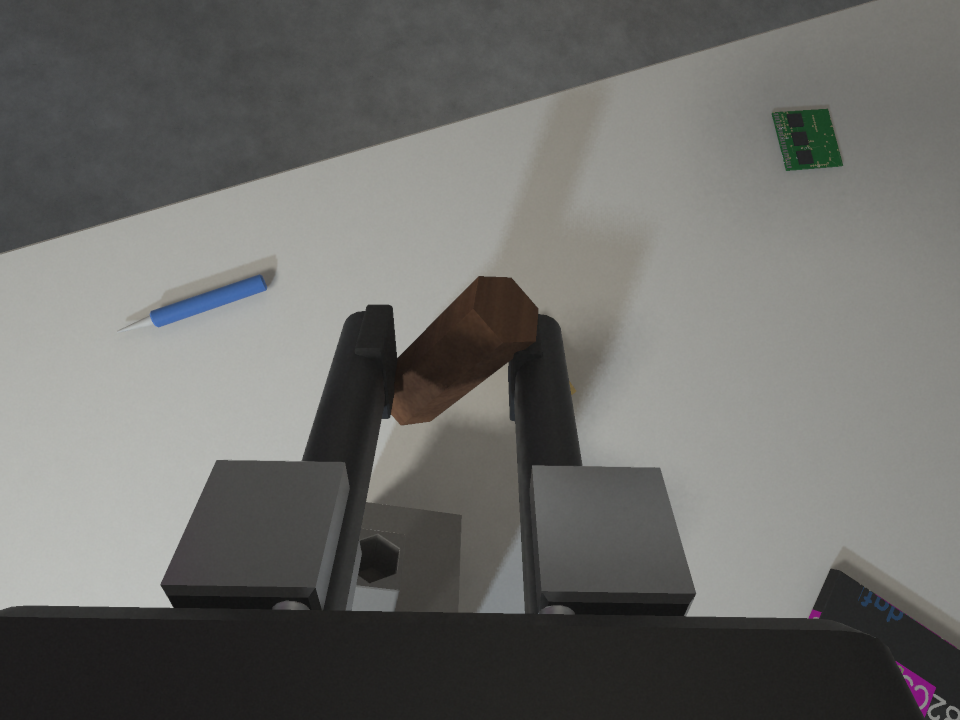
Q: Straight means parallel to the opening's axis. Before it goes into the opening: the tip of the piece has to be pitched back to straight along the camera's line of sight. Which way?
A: Toward the lens
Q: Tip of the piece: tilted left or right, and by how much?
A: Left by 22°
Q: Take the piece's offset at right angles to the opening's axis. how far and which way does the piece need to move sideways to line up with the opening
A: 2 mm left
